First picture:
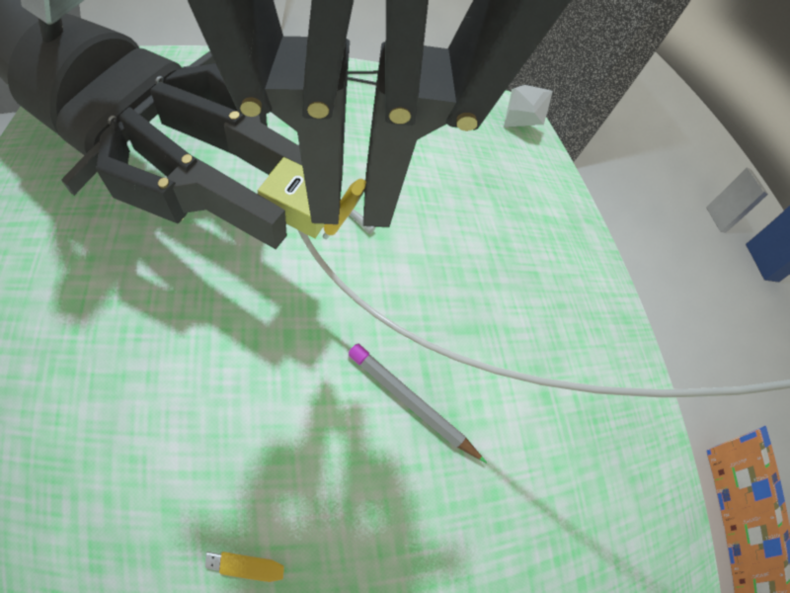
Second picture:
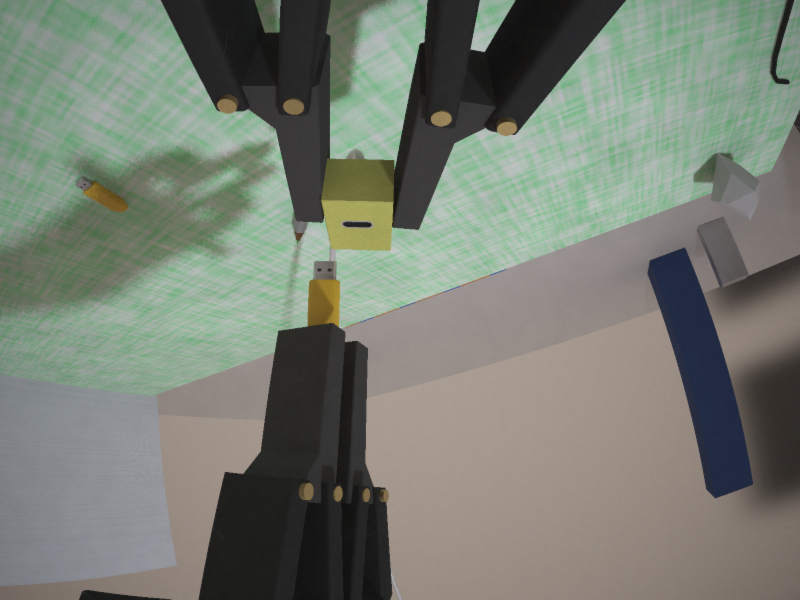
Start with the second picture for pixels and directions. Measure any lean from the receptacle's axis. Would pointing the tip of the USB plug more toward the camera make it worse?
Yes

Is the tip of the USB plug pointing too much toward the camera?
Yes

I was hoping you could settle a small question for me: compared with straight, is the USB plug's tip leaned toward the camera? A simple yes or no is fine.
Yes

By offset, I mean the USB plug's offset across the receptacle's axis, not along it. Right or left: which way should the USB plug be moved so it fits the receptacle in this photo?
right

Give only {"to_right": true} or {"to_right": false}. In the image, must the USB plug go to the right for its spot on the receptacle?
{"to_right": true}

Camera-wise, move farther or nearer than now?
Nearer

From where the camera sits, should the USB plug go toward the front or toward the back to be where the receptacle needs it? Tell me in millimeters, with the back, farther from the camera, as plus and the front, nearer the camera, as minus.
-25.1 mm

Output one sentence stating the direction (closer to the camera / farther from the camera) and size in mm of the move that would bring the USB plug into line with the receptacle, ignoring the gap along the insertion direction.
Move it 25.1 mm closer to the camera.

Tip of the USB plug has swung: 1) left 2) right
1

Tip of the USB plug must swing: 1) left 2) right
2
